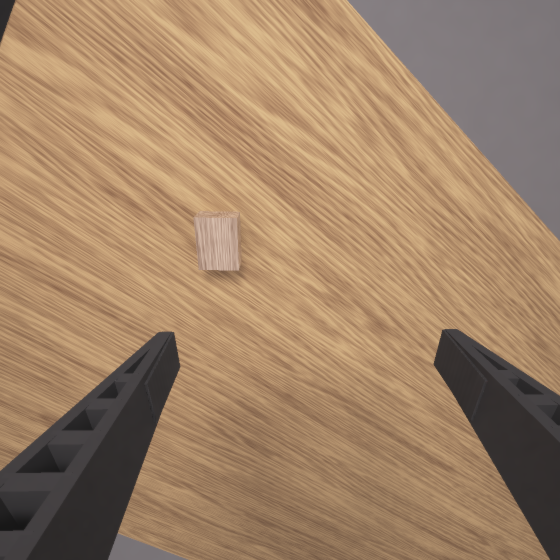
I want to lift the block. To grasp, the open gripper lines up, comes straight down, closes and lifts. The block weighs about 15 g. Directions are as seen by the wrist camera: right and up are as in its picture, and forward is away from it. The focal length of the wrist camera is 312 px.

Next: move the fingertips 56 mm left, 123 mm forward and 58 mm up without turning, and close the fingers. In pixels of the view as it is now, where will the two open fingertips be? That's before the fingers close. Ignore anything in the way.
(156, 235) and (279, 234)

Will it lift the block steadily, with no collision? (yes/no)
yes

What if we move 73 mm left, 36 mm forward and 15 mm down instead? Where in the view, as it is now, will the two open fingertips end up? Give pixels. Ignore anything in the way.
(46, 365) and (243, 363)

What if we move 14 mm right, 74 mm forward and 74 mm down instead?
(243, 446) and (398, 445)

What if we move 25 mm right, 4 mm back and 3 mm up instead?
(247, 344) and (517, 342)

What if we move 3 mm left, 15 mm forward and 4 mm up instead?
(183, 331) and (411, 329)
